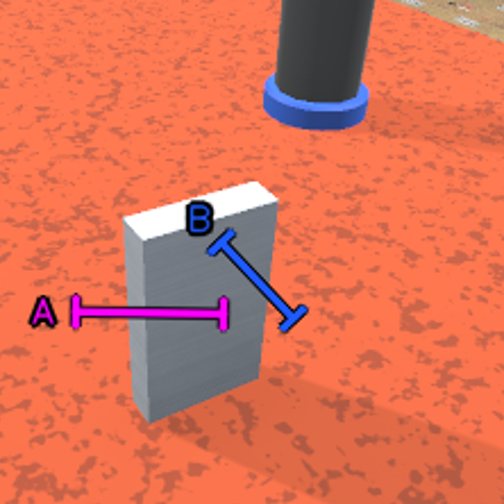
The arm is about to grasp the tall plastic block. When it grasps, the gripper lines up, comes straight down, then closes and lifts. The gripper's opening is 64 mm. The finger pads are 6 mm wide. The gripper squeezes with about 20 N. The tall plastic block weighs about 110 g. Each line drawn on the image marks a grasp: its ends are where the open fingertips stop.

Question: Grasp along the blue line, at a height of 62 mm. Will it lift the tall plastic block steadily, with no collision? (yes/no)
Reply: yes
